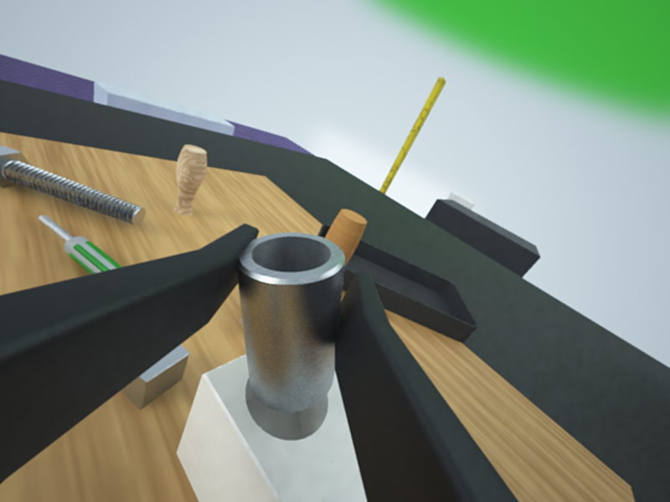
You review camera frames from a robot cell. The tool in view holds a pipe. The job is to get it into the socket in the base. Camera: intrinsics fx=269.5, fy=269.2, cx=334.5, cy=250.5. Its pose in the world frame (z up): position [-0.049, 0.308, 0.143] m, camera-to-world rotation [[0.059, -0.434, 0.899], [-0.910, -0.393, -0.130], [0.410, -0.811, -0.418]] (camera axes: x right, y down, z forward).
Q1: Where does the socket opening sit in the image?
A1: (288, 393)
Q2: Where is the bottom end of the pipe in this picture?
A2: (292, 371)
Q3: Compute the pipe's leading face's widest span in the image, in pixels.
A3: 86
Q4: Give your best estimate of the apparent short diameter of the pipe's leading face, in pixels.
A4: 70
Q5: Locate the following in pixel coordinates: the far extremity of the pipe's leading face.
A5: (308, 342)
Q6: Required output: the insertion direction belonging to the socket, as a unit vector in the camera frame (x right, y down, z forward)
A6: [-0.41, 0.81, 0.42]
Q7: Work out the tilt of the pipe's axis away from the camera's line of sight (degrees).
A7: 39.5
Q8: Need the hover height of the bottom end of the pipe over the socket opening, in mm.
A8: 6.5
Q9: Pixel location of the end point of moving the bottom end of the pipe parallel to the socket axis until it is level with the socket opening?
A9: (286, 382)
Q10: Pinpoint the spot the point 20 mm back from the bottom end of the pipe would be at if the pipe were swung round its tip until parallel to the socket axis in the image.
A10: (313, 333)
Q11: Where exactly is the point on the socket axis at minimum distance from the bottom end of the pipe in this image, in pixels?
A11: (295, 382)
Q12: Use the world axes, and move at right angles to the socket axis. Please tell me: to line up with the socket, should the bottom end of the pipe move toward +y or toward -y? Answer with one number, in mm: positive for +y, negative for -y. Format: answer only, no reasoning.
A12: -1.7
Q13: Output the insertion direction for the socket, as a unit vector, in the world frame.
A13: [0.00, 0.00, -1.00]
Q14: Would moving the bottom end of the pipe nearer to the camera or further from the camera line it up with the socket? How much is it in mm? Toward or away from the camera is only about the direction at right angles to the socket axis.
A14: 3.3 mm nearer
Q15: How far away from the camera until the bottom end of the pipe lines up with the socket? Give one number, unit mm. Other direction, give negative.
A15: -3.3
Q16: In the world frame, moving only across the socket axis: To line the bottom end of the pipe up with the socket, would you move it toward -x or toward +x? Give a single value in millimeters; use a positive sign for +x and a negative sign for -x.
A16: -3.9
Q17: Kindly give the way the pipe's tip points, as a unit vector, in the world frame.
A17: [0.01, -0.35, -0.94]
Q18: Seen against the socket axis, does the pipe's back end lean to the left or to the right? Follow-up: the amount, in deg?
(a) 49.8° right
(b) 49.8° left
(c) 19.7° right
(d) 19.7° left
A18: d
